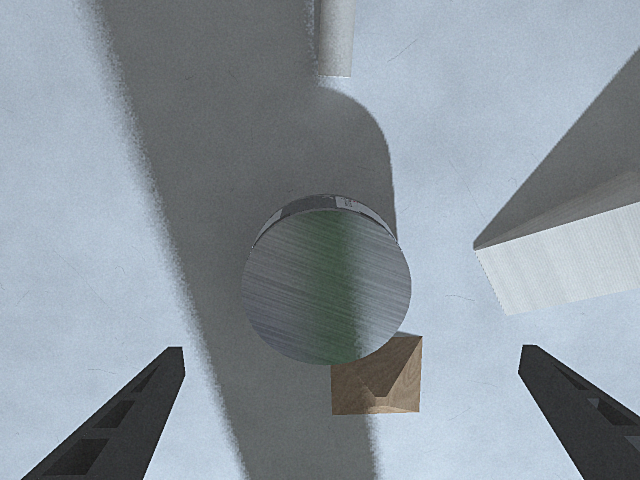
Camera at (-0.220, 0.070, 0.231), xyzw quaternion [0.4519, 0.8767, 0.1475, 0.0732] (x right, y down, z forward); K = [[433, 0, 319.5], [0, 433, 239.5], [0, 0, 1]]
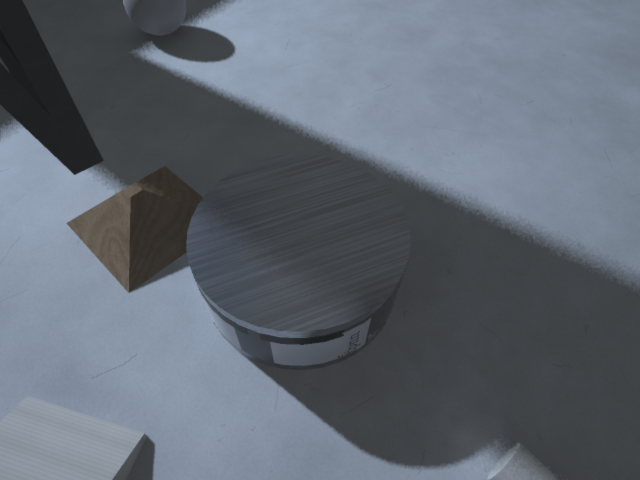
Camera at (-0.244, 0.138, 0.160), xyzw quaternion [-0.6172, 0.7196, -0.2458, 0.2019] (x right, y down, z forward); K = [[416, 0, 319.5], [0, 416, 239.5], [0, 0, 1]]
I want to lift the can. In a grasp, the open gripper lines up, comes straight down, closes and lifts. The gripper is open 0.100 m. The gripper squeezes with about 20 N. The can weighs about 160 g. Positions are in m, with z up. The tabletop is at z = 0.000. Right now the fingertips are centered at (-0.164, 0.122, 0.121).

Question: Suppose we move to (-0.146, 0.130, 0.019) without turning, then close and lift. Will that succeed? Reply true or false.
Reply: true
